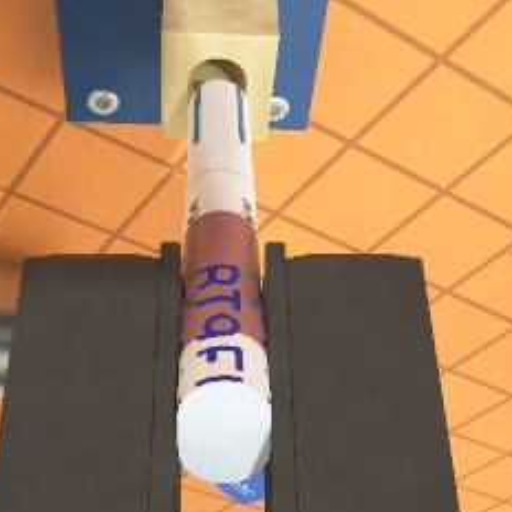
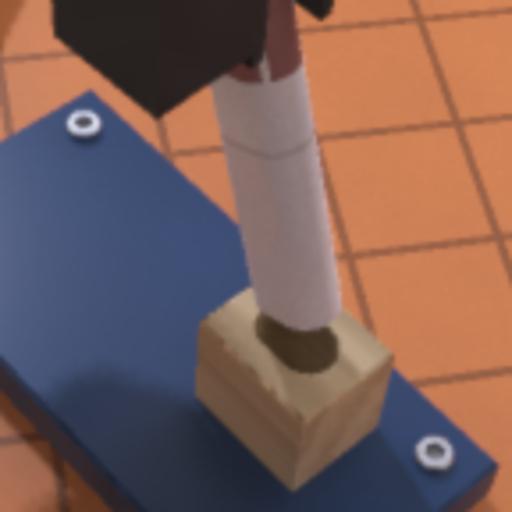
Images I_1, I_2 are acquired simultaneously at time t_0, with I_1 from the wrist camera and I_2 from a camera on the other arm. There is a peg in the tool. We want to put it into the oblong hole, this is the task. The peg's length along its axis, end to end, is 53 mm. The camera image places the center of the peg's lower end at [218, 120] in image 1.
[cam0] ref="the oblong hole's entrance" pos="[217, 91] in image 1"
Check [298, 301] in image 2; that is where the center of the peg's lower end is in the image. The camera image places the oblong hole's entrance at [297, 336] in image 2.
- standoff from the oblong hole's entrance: 5.5 mm
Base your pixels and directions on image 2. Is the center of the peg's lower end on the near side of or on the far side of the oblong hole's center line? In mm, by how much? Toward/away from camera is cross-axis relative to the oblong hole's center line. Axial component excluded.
0.5 mm to the far side
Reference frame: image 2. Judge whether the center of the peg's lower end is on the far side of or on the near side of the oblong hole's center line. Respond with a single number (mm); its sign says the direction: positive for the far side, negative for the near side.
0.5
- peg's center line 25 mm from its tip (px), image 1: [220, 233]
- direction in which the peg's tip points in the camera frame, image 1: [-0.01, -0.59, 0.81]
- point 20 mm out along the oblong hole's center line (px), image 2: [315, 218]
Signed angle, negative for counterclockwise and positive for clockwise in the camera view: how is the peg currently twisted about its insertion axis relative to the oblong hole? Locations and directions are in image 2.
-3.0°
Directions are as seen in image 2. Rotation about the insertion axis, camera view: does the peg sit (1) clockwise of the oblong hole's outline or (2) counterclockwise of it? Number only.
2
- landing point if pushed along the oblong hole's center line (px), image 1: [218, 87]
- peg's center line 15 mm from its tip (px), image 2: [277, 185]
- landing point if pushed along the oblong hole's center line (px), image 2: [294, 332]
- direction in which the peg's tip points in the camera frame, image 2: [0.15, 0.72, 0.68]
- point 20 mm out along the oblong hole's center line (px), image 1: [216, 218]
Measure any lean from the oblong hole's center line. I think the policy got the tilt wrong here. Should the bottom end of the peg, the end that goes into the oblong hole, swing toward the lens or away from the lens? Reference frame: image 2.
away
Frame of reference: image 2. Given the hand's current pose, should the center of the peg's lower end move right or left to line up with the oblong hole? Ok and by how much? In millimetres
0.4 mm right
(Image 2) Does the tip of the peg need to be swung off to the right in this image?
No.
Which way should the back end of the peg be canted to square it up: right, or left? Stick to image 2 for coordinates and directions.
It should be canted right.
